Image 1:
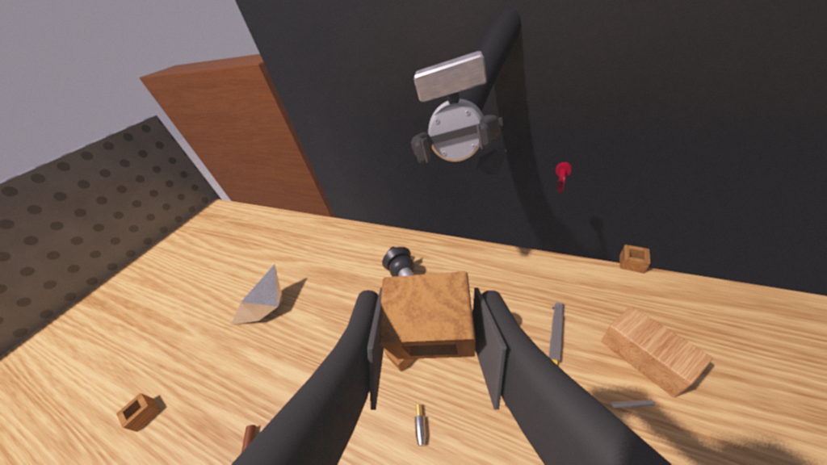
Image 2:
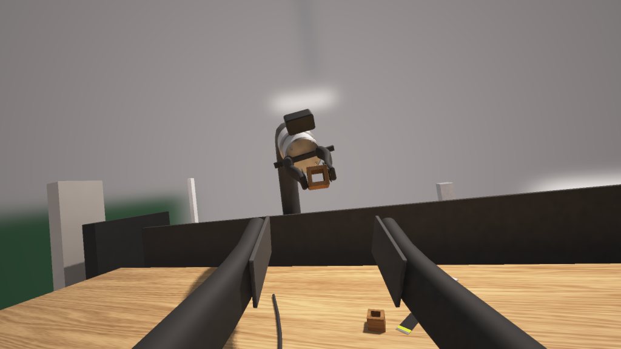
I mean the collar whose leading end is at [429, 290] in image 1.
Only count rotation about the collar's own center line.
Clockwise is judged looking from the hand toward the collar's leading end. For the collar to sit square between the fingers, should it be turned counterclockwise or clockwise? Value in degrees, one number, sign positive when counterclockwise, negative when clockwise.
-11

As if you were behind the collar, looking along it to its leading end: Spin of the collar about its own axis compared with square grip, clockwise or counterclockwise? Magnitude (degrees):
counterclockwise, 11°

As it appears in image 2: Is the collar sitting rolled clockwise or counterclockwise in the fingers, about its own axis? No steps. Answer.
clockwise
